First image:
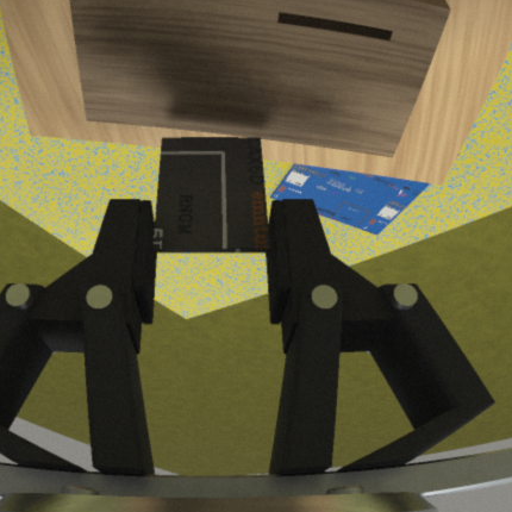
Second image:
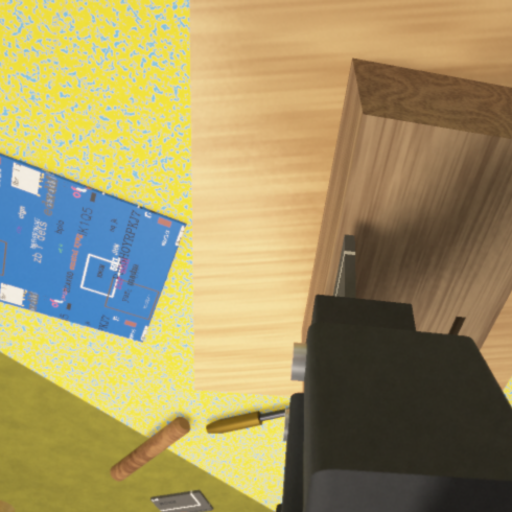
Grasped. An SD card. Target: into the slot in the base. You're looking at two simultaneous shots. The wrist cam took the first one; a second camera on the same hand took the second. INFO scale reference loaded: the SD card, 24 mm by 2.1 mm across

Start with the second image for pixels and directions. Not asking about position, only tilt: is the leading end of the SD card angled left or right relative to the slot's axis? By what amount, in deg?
5° right
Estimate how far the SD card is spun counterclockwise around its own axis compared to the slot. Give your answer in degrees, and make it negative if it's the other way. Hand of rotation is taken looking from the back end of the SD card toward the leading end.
3
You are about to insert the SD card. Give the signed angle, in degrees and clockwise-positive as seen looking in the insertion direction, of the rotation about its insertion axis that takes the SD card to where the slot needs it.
+3°
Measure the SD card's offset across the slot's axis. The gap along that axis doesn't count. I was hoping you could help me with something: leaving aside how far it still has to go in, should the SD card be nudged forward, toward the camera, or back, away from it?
back
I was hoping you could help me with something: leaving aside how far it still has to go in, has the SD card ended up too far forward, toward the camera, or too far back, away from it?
forward
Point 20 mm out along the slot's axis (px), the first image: (344, 80)
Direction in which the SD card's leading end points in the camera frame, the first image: [0.00, -0.82, 0.57]
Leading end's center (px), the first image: (211, 139)
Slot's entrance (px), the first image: (335, 26)
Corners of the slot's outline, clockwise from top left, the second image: (456, 316), (466, 317), (435, 380), (427, 380)
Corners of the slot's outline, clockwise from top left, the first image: (279, 12), (392, 31), (389, 41), (277, 22)
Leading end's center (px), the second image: (341, 276)
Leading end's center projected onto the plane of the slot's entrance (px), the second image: (339, 263)
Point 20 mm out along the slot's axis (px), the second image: (460, 410)
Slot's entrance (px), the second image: (445, 350)
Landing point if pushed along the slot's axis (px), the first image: (213, 127)
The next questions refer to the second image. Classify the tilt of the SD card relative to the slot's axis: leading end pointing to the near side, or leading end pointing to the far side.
Near side
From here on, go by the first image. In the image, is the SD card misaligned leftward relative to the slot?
Yes
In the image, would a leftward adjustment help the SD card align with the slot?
No
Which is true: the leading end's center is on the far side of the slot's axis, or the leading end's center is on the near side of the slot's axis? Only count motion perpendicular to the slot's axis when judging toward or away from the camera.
Far side
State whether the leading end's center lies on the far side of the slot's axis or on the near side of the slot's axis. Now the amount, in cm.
3.08 cm to the far side
